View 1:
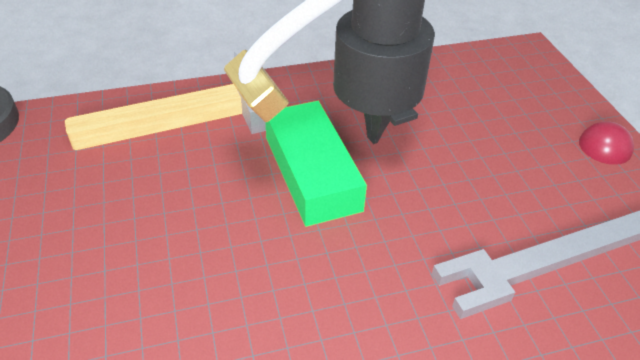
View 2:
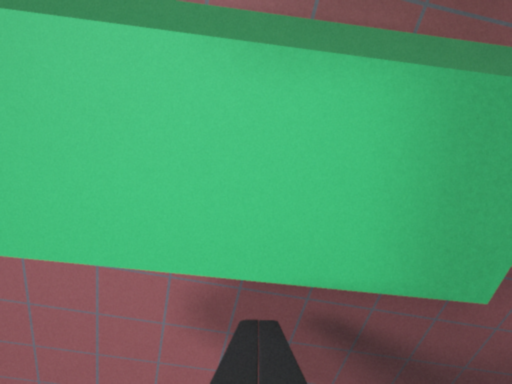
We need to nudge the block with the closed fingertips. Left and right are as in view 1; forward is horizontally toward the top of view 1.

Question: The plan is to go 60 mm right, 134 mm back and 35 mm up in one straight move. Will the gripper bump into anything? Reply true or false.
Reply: false
